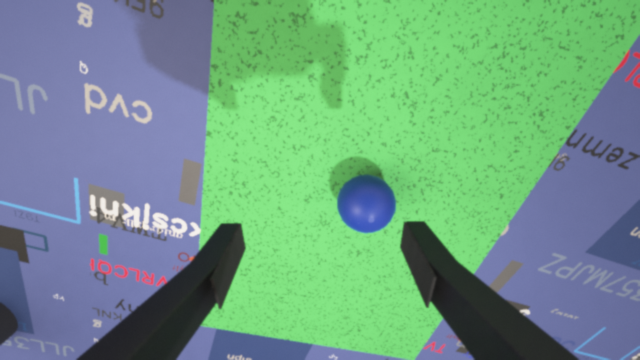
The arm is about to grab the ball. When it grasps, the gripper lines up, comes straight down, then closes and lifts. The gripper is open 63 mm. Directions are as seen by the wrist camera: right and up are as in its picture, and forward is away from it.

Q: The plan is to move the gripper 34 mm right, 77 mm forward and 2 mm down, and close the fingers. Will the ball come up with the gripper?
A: No

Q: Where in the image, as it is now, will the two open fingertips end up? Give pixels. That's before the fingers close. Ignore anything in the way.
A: [324, 214] and [413, 213]

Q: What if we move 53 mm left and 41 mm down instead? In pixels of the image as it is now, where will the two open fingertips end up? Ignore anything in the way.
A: [112, 337] and [269, 336]

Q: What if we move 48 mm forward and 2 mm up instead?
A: [268, 214] and [374, 213]

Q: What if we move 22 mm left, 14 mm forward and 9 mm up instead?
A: [205, 209] and [343, 207]
